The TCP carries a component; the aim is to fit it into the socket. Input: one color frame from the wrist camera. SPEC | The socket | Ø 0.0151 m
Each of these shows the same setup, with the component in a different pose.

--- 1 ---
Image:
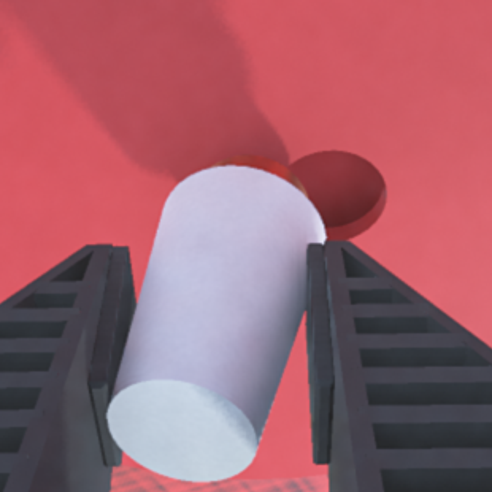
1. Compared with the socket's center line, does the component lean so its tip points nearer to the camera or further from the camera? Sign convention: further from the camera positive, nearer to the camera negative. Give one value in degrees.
1
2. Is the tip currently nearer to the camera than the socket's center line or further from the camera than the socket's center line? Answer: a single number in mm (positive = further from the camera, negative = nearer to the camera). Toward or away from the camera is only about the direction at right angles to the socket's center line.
-1.3
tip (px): (253, 200)
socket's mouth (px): (329, 198)
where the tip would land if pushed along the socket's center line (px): (253, 194)
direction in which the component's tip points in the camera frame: [0.18, -0.65, 0.74]

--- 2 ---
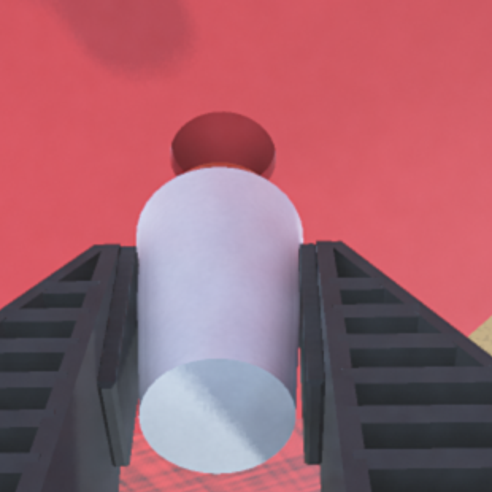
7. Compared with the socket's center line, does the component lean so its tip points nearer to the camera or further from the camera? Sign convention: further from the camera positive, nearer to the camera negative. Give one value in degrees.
6
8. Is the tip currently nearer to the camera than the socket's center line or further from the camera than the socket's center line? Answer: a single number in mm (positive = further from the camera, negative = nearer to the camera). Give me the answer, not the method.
0.0
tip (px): (220, 209)
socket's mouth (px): (223, 157)
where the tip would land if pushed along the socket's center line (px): (222, 157)
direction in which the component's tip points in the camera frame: [-0.03, -0.57, 0.82]

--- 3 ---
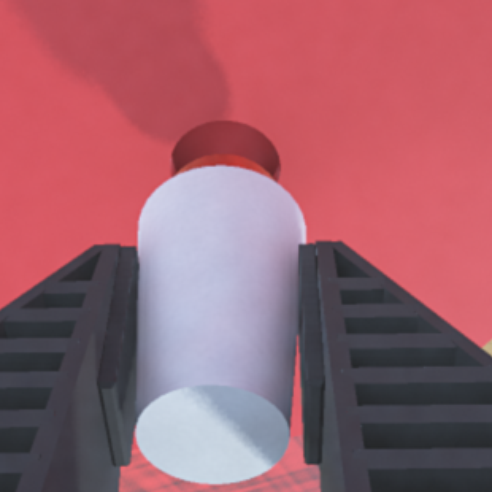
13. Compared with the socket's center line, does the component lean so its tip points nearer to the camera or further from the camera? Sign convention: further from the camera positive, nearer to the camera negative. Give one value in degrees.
0
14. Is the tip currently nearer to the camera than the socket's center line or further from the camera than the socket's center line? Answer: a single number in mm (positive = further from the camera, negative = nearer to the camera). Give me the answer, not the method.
0.0
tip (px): (223, 199)
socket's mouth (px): (225, 168)
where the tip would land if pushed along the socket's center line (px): (225, 168)
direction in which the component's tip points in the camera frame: [0.00, -0.66, 0.75]

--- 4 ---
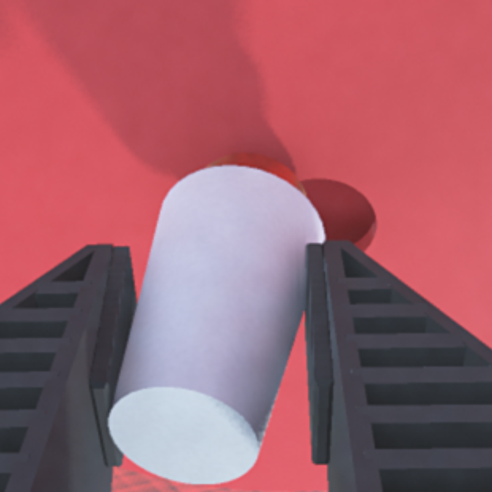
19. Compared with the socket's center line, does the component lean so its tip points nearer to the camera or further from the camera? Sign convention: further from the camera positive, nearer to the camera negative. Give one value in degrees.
-1
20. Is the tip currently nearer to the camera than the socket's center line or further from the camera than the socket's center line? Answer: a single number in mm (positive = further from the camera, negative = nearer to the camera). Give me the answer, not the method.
-4.0
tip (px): (251, 197)
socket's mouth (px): (319, 224)
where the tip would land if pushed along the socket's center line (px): (252, 194)
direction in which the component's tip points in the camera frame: [0.17, -0.67, 0.72]

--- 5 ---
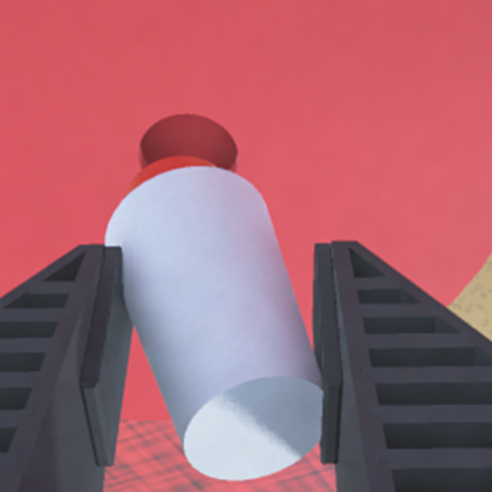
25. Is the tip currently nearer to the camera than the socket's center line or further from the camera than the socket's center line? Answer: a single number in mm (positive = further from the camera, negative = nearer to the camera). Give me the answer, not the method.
-6.4
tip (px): (175, 201)
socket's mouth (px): (188, 157)
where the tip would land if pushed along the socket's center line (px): (184, 119)
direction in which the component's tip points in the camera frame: [-0.27, -0.63, 0.72]

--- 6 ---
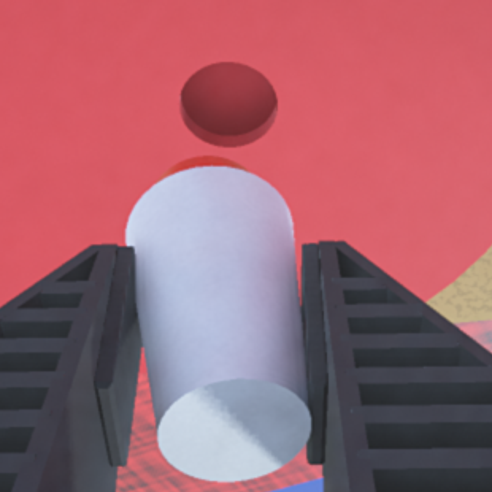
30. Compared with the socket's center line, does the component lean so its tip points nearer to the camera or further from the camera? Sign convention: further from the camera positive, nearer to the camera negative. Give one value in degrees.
2
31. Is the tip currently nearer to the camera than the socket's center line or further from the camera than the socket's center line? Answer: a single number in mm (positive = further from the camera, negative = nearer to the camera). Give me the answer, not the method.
-1.6
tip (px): (205, 201)
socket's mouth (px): (228, 106)
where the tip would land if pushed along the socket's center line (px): (212, 95)
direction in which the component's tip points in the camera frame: [-0.11, -0.64, 0.76]

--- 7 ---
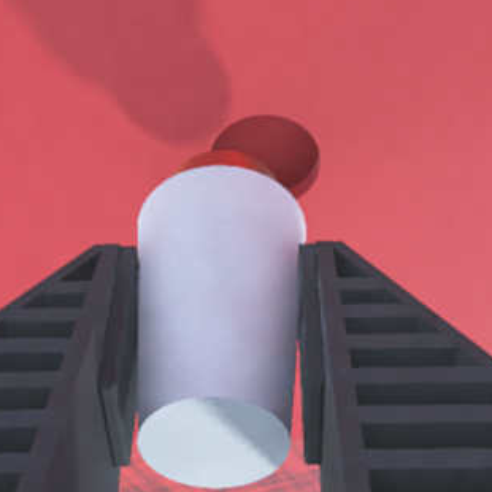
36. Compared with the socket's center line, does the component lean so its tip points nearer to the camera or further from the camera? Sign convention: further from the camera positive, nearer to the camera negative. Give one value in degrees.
-3
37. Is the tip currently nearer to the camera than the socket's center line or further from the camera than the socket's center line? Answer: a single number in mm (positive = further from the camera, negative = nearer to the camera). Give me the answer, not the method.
0.3
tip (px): (223, 194)
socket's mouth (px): (264, 163)
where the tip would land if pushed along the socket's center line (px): (224, 164)
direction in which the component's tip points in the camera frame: [0.00, -0.70, 0.72]

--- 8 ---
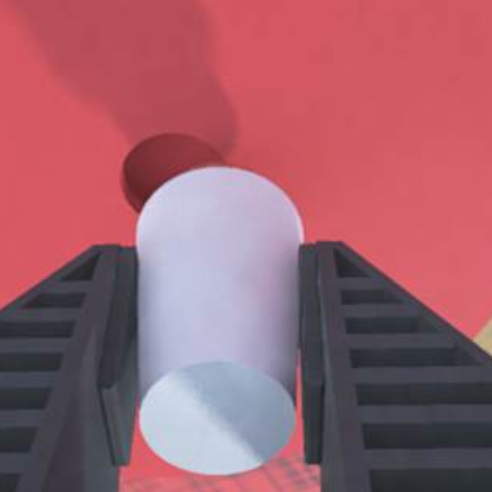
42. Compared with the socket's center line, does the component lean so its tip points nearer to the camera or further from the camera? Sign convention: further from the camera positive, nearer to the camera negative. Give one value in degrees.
2
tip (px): (220, 208)
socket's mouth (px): (175, 182)
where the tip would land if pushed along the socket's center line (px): (221, 185)
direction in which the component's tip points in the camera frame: [-0.03, -0.58, 0.81]
